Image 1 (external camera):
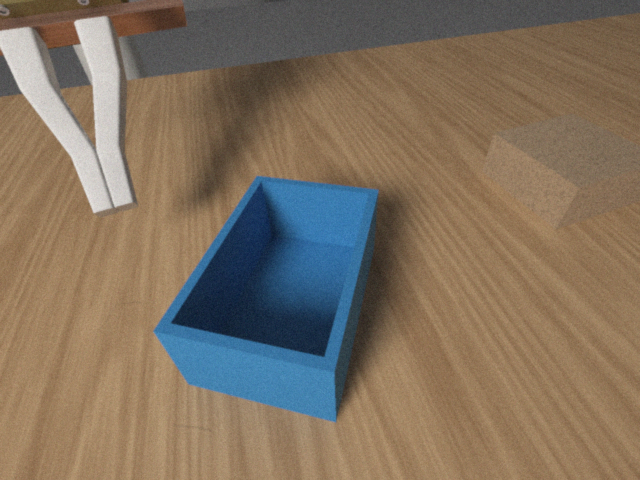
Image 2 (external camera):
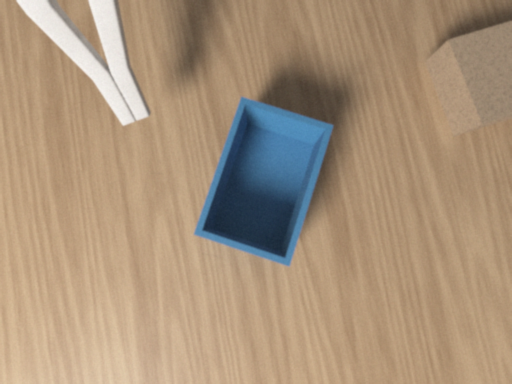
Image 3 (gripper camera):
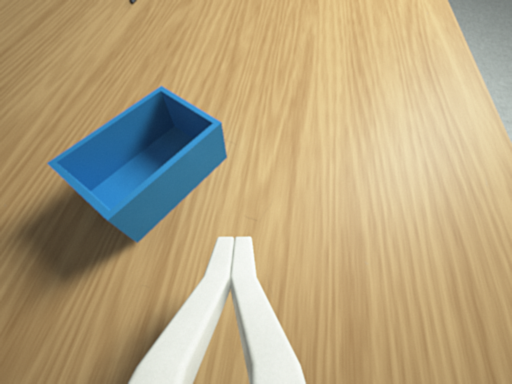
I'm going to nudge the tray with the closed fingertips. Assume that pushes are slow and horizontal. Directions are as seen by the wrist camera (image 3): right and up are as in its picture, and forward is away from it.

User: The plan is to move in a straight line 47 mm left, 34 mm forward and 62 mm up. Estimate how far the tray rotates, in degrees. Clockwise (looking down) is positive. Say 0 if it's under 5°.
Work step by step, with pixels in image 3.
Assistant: The push goes from [234, 244] to [168, 142].
In image 3, it goes mostly up.
The center of mass is at [152, 163]. Projected to the push's height, it's at [142, 147].
The push's line passes right of the center of mass.
Pushing up, right of the center of mass, turns it counterclockwise.
Answer: -19

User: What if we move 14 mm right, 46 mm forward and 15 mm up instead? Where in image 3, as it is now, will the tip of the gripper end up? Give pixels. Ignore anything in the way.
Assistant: [259, 210]

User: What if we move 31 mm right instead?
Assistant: [292, 244]

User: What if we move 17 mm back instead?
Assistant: [231, 252]

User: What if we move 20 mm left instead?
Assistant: [196, 244]

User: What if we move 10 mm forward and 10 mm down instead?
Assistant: [235, 258]

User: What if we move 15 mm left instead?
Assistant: [207, 244]
